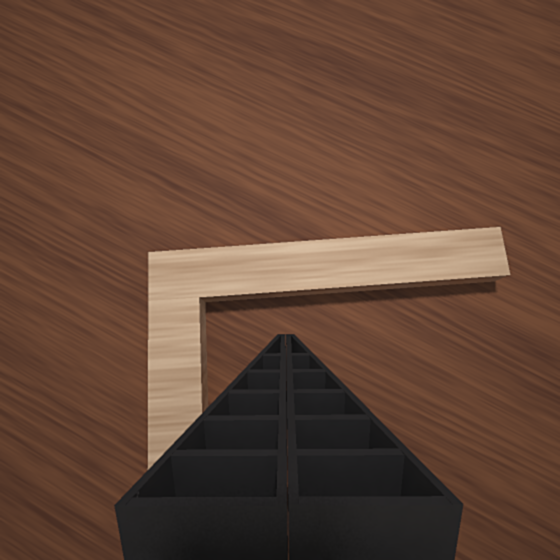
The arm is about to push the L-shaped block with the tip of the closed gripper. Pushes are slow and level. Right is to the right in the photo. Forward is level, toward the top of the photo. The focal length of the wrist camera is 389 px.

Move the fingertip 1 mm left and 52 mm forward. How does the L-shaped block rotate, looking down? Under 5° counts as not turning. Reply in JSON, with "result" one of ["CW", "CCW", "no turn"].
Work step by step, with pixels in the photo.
The push goes from (286, 354) to (282, 230).
In the photo, it goes mostly up.
The center of mass is at (282, 300).
The push's line passes through the center of mass.
Pushing up, through the center of mass, slides it with almost no turn.
Answer: {"result": "no turn"}

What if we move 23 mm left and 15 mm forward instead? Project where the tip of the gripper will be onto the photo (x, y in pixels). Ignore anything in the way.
(229, 317)
